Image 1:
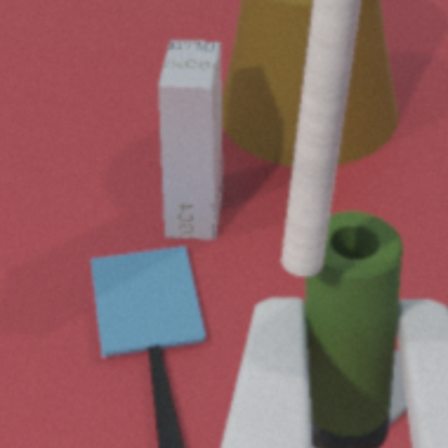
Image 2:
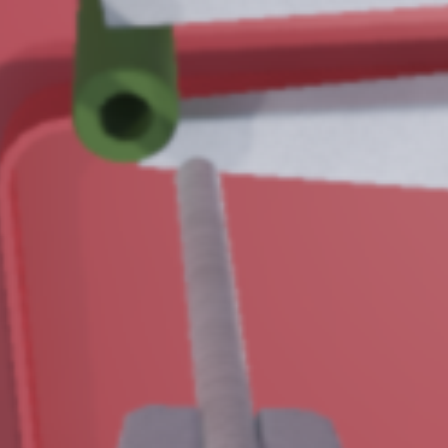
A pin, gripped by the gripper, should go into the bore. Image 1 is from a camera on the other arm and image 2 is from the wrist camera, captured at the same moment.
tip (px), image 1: (302, 261)
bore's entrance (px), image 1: (354, 241)
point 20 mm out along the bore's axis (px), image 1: (362, 100)
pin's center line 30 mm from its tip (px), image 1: (332, 36)
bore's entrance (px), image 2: (125, 117)
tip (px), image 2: (197, 177)
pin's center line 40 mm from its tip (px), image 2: (221, 381)
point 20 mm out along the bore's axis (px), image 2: (126, 216)
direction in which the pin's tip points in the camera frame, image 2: [0.00, -0.27, 0.96]
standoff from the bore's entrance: 3.0 mm
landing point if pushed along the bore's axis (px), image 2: (196, 163)
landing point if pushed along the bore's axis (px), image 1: (301, 281)
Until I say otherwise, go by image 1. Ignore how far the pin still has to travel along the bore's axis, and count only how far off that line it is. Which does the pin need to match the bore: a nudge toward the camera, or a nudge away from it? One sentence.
It needs a nudge away from the camera.
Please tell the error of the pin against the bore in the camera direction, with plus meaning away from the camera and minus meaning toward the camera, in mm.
-7.0 mm
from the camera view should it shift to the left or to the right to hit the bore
to the right
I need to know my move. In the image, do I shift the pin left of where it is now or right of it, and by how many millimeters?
Right of it, 5.8 mm
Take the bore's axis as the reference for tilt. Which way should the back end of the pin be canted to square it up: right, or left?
It should be canted left.
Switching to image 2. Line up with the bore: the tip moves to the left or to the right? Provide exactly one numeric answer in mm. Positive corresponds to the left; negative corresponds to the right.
+7.1
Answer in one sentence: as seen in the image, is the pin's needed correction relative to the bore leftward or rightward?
Its needed correction is leftward.
